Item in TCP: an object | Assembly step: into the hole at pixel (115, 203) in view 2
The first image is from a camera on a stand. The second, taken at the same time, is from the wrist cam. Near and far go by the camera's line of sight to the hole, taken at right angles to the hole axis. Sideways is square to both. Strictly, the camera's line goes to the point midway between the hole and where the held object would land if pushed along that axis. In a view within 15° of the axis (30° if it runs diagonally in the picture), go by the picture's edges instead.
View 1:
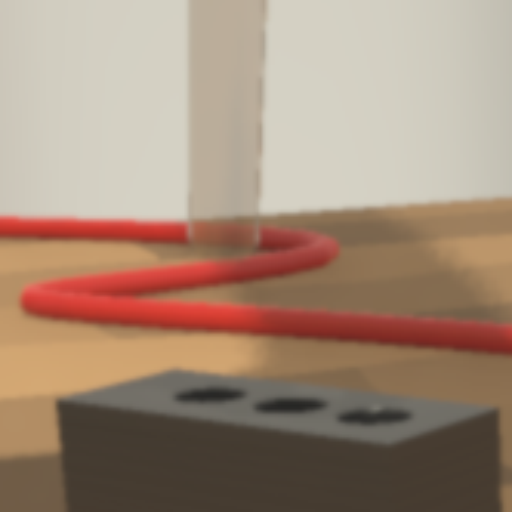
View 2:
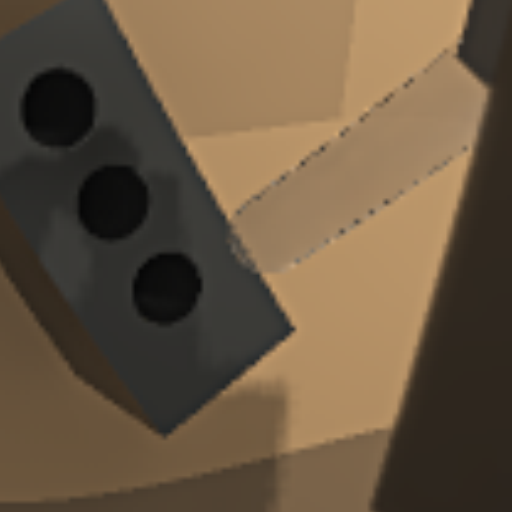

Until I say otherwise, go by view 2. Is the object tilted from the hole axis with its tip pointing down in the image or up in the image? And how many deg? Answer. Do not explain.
down, 32°

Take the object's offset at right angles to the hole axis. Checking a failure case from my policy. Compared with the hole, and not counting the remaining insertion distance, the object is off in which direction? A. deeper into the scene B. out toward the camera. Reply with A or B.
A

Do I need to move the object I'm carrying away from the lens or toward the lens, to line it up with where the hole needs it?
I need to move it toward the lens.
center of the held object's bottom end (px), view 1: [223, 243]
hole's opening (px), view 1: [290, 405]
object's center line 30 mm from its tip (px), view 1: [227, 55]
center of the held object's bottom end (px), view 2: [259, 241]
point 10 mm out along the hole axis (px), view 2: [150, 217]
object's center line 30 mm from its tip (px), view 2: [414, 131]
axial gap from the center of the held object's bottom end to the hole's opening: 23 mm
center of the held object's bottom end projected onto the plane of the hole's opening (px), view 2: [167, 207]
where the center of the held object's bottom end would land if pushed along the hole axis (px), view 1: [235, 409]
